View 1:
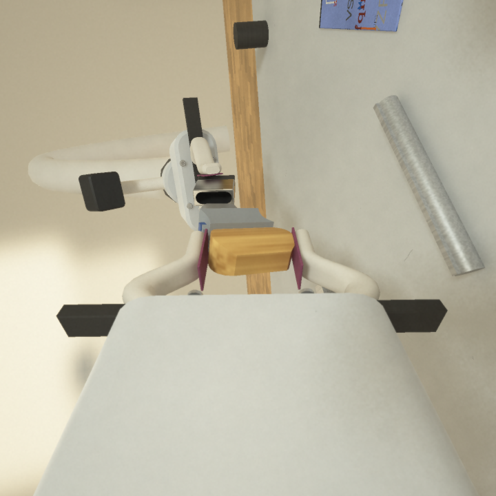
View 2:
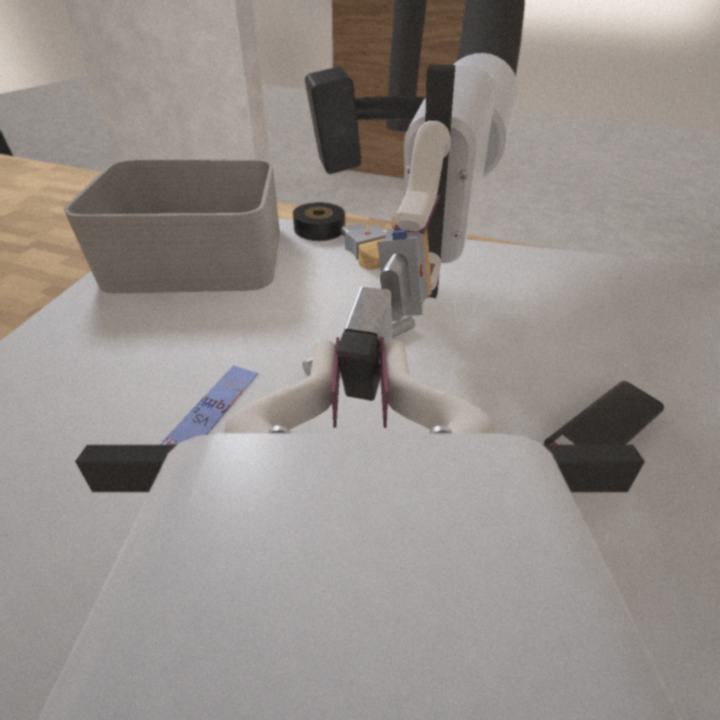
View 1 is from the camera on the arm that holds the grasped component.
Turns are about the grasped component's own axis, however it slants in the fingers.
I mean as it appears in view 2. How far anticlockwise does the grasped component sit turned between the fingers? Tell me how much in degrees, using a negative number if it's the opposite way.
10

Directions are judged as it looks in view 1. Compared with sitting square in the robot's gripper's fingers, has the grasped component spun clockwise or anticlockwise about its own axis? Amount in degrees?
10 degrees clockwise
